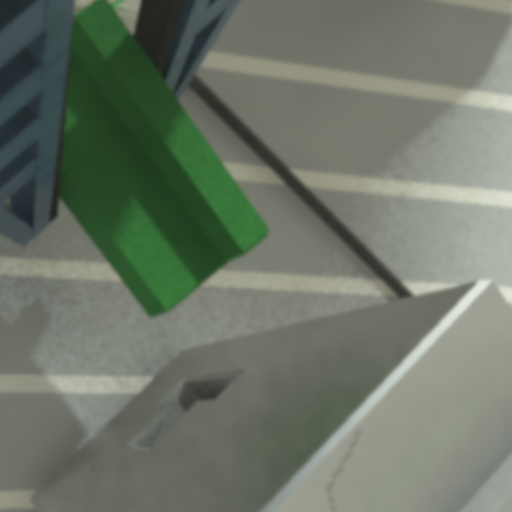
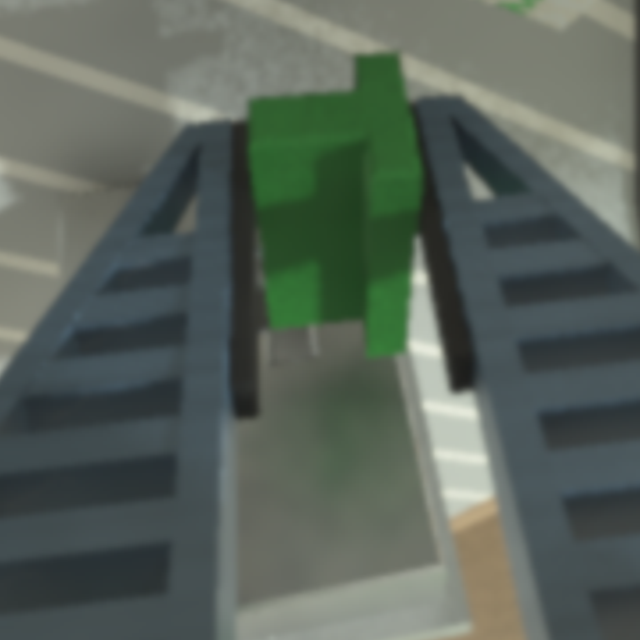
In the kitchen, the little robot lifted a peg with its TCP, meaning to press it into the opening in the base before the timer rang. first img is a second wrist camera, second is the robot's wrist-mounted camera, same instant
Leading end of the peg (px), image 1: (200, 282)
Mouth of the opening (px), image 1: (174, 410)
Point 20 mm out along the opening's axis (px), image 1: (87, 304)
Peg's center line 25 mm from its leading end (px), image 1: (83, 123)
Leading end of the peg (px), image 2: (334, 301)
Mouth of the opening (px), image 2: (244, 307)
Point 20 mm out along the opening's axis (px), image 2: (222, 223)
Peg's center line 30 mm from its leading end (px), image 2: (330, 136)
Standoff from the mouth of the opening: 0.0127 m
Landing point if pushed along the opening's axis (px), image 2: (340, 350)
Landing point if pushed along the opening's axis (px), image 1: (257, 356)
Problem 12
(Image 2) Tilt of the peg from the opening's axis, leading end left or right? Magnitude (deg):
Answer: Left, 2.9 degrees
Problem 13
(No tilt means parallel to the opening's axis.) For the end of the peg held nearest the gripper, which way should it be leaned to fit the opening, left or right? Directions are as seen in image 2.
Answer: left
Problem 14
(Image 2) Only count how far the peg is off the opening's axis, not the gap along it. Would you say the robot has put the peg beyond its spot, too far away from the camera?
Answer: No
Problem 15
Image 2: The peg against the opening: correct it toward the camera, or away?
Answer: away
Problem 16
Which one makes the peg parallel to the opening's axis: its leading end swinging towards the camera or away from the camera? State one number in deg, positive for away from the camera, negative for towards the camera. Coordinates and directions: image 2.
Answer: 1.2
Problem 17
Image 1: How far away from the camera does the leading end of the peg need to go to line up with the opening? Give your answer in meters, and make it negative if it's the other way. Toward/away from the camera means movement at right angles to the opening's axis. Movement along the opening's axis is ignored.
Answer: 0.0023
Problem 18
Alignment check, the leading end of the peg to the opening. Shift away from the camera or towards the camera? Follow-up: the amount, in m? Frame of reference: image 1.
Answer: Away, 0.0023 m
